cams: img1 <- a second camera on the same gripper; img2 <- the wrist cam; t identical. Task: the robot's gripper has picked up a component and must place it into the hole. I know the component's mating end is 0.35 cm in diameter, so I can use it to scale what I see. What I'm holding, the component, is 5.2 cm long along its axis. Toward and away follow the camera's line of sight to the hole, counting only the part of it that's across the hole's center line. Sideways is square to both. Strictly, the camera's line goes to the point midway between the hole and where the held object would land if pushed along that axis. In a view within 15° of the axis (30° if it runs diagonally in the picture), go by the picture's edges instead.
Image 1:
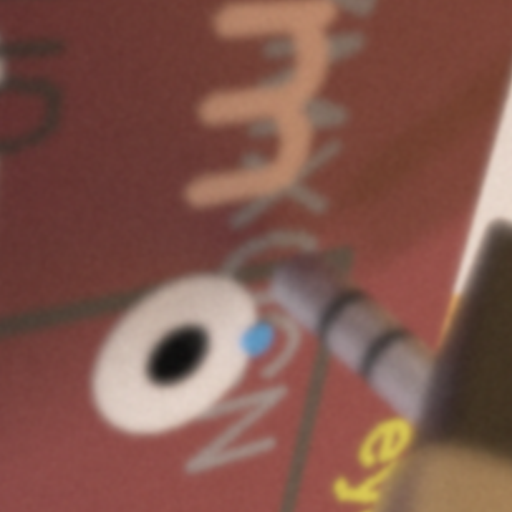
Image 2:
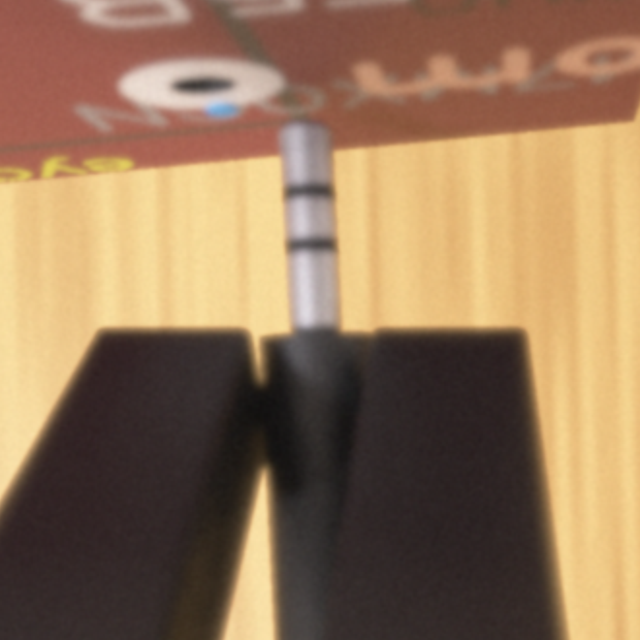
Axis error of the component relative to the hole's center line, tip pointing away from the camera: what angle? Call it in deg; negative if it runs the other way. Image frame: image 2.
-1

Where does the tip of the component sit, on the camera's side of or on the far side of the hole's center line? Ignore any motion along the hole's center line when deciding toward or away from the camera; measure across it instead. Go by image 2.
Far side

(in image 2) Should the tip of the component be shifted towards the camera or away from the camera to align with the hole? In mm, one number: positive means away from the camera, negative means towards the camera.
-4.1

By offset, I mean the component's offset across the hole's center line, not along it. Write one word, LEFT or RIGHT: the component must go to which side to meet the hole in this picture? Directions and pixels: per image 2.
LEFT
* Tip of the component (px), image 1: x=293, y=271
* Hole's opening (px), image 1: x=178, y=355
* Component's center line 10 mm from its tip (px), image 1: x=413, y=379
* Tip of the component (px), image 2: x=305, y=124
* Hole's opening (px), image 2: x=203, y=85
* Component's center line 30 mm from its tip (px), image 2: x=328, y=576
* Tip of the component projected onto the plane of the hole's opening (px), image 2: x=303, y=99
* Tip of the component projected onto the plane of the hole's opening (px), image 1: x=273, y=255
